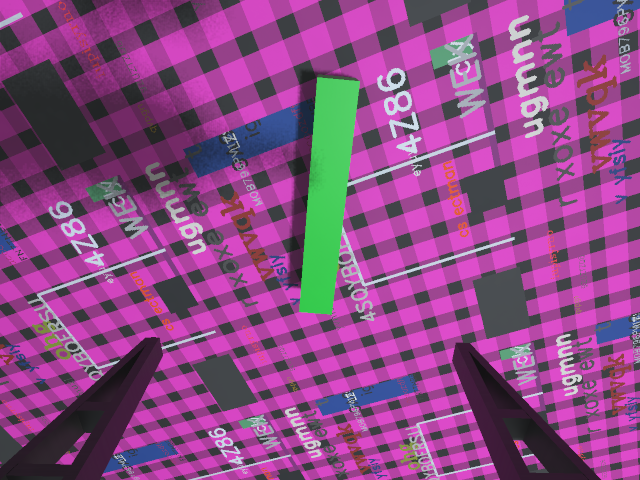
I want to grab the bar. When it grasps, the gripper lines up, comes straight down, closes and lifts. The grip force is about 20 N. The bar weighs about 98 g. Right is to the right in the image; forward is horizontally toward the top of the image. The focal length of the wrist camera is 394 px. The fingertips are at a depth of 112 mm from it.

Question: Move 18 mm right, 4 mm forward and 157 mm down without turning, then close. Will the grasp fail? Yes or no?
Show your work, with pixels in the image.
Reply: Open fingertips: (278, 175) and (408, 177)
Their height above the table: 12 mm
Way in: clear.
The fingers overlap it by 19 mm from their tips.
Width at the pads: 23 mm
Once gripped, the pads press on it about 10° from head-on.
Weight: about 98 g
Center of mass: (325, 203), 17 mm horizontally from the middle of where it's gripped
The pads can hold that.
Answer: No

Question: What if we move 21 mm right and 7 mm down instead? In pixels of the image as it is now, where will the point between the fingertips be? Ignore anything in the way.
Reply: (378, 334)

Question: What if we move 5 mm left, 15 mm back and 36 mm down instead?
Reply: (297, 316)
